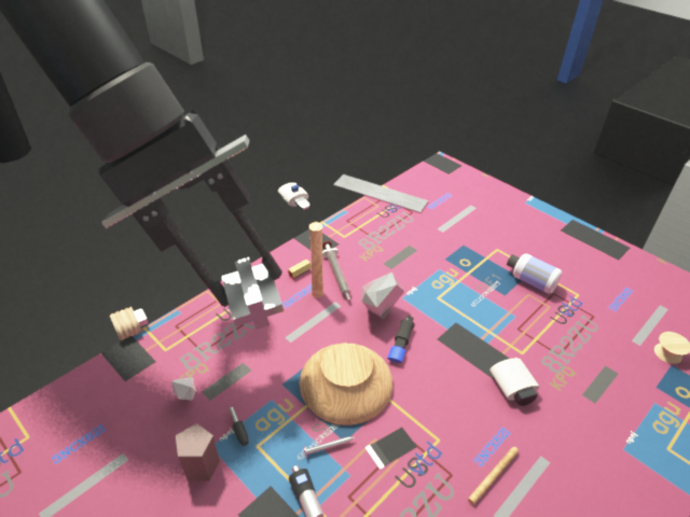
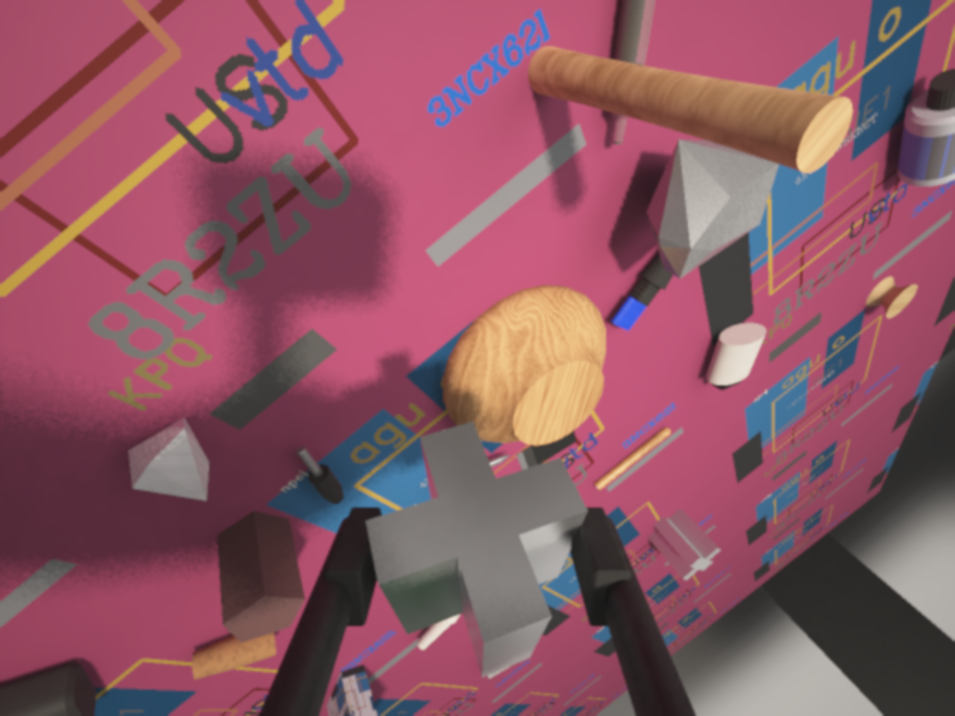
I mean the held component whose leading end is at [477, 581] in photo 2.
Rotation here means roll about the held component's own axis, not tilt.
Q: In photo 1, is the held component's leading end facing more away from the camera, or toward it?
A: toward

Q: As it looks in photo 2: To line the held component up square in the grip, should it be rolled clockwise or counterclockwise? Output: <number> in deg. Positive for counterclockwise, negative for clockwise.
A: -19

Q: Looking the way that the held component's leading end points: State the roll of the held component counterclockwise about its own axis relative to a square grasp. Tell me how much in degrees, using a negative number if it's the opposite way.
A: 19

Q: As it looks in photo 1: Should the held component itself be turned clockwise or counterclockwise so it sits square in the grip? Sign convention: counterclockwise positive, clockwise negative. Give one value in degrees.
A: 19
